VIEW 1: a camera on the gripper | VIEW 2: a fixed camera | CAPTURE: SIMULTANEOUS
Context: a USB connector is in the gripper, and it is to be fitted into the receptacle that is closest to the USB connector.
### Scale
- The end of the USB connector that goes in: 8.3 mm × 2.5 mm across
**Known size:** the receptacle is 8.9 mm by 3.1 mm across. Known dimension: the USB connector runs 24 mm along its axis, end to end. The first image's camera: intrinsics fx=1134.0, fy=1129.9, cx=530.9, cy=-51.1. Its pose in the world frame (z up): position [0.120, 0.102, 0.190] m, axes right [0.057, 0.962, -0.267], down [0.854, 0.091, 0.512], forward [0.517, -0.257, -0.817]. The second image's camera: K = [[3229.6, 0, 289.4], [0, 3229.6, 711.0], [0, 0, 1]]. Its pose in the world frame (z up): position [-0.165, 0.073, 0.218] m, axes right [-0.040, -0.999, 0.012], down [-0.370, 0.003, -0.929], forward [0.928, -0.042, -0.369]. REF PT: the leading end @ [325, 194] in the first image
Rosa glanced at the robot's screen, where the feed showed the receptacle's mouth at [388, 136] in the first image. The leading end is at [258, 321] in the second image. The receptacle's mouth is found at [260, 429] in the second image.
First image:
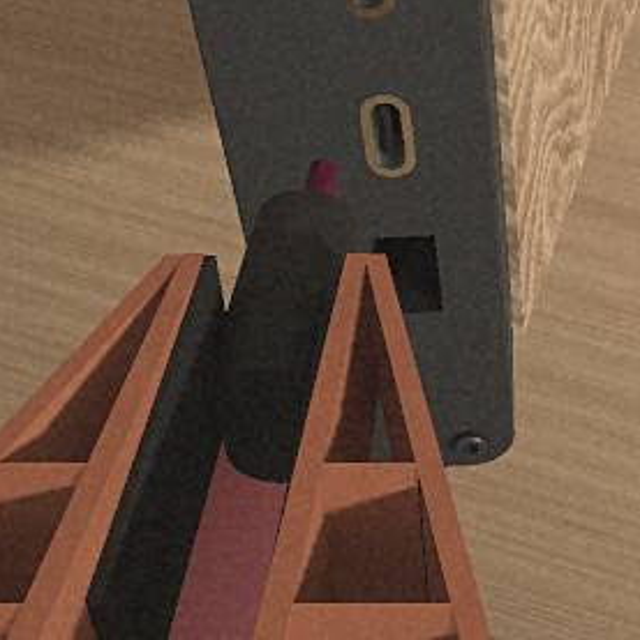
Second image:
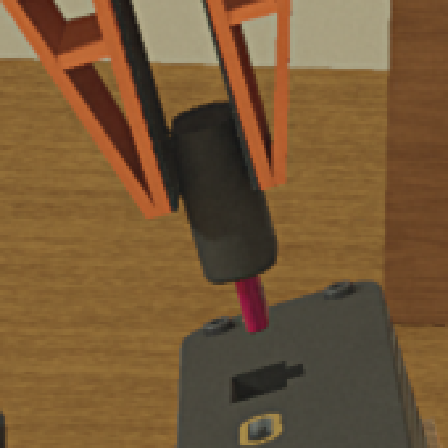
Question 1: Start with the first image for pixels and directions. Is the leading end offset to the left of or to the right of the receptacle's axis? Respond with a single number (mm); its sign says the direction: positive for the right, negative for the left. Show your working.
Leading end at [325, 194], receptacle at [388, 136]
Gap along the axis ≈ 13.8 mm
Pushed straight in, it lands at [342, 95]
Its miss has a component of 50.6 px to the left
Scale that way ≈ 10.1 px/mm
Offset = 50.6 / 10.1 = 5.0 mm
Answer: -5.0
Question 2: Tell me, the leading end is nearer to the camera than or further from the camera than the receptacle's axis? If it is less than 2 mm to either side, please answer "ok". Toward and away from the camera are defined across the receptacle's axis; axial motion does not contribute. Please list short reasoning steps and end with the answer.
The first image: leading end at [325, 194], receptacle at [388, 136]
The second image: leading end at [258, 321], receptacle at [260, 429]
Let g be the gap along the axis, d the offset away from the first image's camera, and s the offset to the right in the first image
s ≈ -5.0 mm
In the first image it looks 5.5 mm out along the axis: 0.66 g + 0.75 d + 0.02 s = 5.5
In the second image it looks 11.6 mm out along the axis: 0.96 g + 0.27 d + 0.08 s = 11.6
Solving: g = 13.8 mm, d = -4.7 mm
Answer: Nearer
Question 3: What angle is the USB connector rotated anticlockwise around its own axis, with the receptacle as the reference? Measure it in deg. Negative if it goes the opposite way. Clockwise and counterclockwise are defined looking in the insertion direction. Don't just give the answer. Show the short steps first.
Across its leading end, its midline runs from [311, 194] to [340, 194]
Matched to the receptacle, that would run from [311, 194] to [339, 193]
So it's rolled about 2° clockwise
Answer: -2
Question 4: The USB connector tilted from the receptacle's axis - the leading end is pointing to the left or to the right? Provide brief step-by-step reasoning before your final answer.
Leading end at [325, 194]
20 mm back along its center line: [282, 379]
If it were straight, that would be at [292, 386]
The difference has a component of 10.8 px to the left
At about 13.89 px/mm, that's 10.8 / 13.89 = 0.8 mm
Its rear end leans asin(0.8 / 20) = 2° that way, so its leading end points to the right
Answer: Right
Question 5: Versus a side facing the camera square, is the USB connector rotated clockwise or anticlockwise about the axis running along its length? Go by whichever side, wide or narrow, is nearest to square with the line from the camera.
Anticlockwise
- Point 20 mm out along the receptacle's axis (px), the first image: [370, 290]
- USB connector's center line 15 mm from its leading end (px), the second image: [223, 196]
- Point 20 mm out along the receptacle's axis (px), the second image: [209, 268]
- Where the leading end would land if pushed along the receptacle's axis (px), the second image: [293, 434]
